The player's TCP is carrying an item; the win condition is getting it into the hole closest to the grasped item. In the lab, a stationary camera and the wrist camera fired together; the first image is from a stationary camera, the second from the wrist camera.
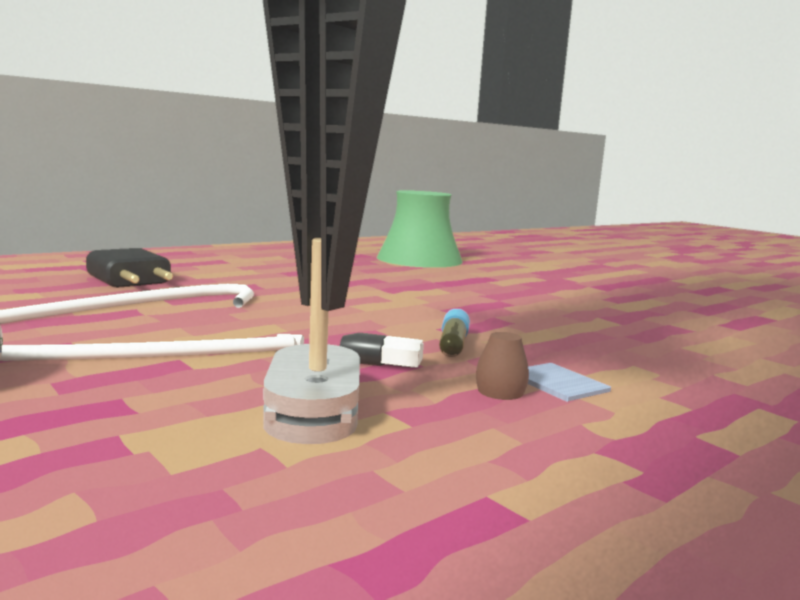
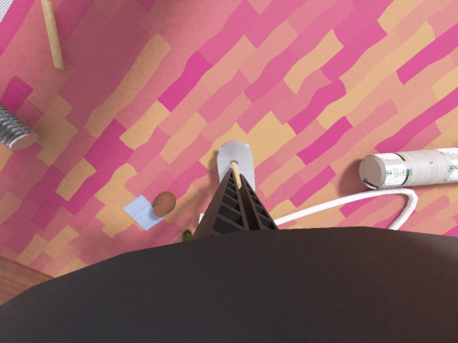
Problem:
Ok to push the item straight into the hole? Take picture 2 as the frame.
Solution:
Yes. It's lined up and straight, so guide it straight in.
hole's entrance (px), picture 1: [316, 378]
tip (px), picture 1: [317, 369]
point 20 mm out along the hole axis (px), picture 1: [318, 317]
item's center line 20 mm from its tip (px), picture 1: [319, 307]
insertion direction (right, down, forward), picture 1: [-0.06, 0.97, 0.23]
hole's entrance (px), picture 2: [233, 164]
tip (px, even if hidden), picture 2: [233, 165]
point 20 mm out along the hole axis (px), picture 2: [235, 172]
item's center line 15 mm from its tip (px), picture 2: [234, 171]
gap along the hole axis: 3.2 mm
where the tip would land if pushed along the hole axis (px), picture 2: [233, 164]
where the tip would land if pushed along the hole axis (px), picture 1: [317, 378]
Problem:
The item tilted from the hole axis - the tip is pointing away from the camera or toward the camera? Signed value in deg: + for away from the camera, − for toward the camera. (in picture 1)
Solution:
0
